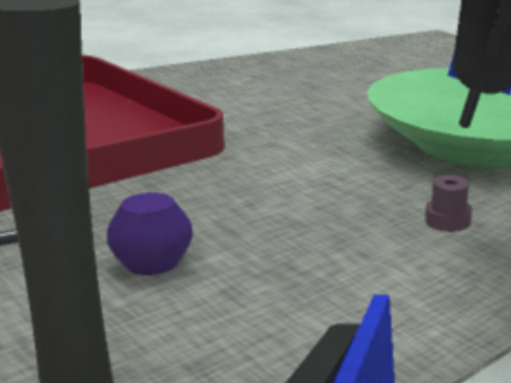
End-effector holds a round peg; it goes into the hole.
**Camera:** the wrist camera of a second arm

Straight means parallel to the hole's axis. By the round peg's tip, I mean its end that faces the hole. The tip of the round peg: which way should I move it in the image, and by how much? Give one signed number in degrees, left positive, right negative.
-11°
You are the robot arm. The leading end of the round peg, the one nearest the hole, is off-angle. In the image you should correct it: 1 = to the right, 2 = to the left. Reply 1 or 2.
1
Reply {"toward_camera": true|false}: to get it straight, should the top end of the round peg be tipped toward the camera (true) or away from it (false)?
{"toward_camera": false}
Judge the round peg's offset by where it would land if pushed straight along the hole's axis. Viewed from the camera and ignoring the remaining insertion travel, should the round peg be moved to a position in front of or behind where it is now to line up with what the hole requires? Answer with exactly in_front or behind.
behind
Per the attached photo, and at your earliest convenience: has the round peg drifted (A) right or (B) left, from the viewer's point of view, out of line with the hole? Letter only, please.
A
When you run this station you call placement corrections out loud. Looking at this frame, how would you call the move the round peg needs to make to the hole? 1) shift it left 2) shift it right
1
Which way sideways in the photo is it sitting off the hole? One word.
right
